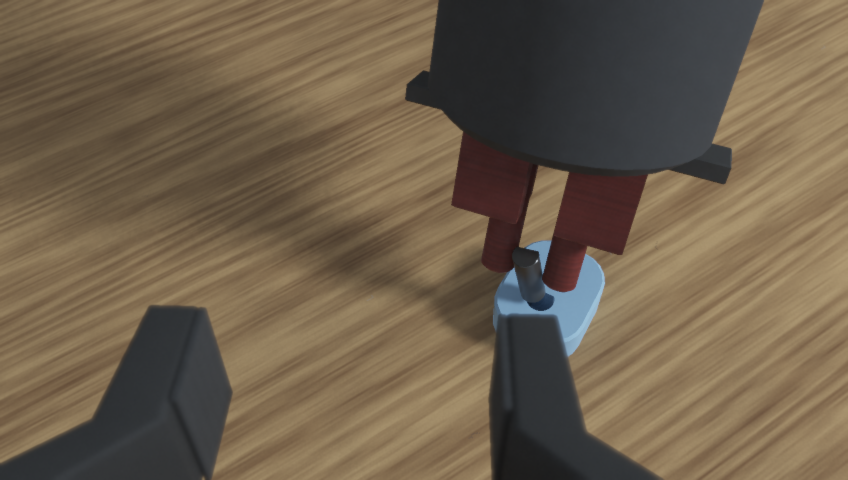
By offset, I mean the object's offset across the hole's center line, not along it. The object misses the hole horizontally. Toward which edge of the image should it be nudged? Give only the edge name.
right
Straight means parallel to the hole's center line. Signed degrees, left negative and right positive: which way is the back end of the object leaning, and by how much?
-9°
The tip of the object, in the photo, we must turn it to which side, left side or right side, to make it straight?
left
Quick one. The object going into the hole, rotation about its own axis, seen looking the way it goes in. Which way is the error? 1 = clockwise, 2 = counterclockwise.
2
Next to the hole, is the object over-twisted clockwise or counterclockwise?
counterclockwise
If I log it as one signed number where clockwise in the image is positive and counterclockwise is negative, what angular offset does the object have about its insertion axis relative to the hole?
-9°
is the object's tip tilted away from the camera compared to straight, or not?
yes
